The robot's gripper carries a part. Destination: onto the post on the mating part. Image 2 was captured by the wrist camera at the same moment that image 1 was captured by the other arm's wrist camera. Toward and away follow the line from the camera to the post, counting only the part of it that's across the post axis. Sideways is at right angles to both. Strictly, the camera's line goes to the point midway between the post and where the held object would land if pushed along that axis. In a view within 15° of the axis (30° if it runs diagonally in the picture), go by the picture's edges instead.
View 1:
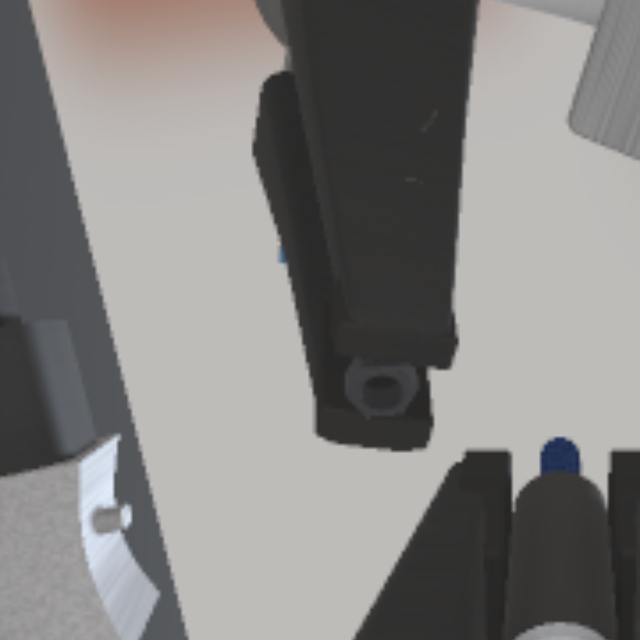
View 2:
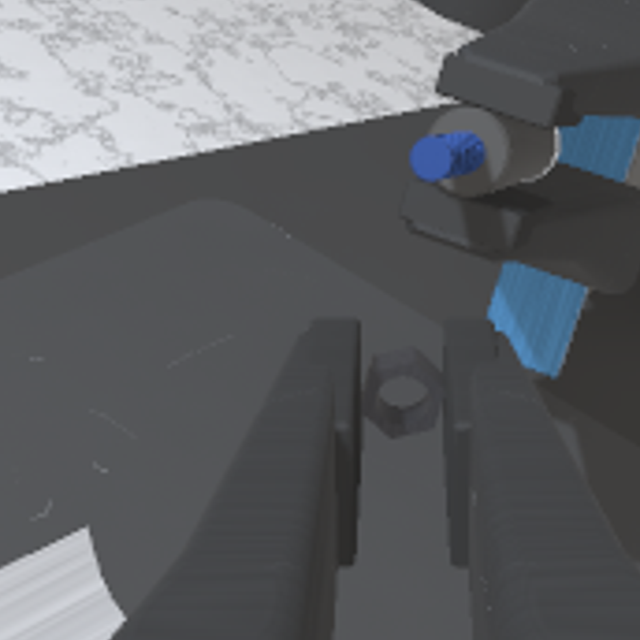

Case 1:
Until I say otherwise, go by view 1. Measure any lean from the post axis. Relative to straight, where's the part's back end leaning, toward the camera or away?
It's leaning toward the camera.
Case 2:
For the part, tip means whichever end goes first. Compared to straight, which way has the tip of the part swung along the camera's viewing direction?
Away from the camera
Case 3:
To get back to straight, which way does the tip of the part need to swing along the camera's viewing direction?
Toward the camera
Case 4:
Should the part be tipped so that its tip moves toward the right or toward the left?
Its tip should move toward the left.
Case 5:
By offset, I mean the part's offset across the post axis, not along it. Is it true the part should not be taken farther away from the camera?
No
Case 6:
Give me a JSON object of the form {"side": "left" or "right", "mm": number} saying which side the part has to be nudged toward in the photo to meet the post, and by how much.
{"side": "right", "mm": 28}
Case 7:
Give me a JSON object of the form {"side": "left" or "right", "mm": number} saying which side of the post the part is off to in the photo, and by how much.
{"side": "left", "mm": 28}
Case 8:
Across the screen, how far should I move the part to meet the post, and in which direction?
28 mm to the right
